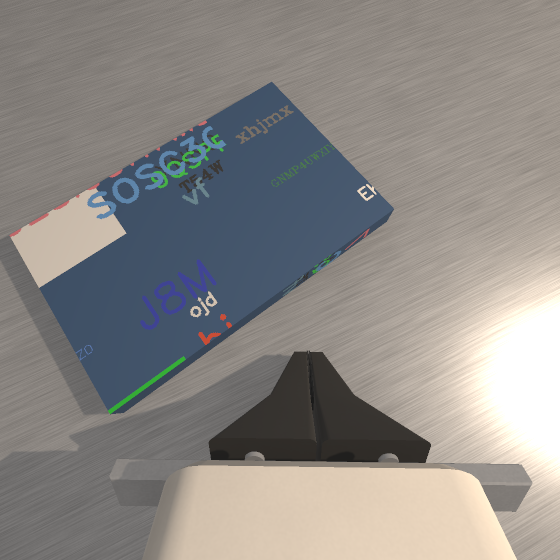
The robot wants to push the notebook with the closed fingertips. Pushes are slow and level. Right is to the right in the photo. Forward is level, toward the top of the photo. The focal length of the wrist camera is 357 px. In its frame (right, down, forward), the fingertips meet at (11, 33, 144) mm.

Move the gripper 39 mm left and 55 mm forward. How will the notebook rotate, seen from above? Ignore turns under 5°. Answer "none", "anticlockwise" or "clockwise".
none

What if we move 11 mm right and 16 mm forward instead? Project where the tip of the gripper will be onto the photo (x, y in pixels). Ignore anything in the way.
(332, 321)

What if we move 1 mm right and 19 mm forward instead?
(308, 313)
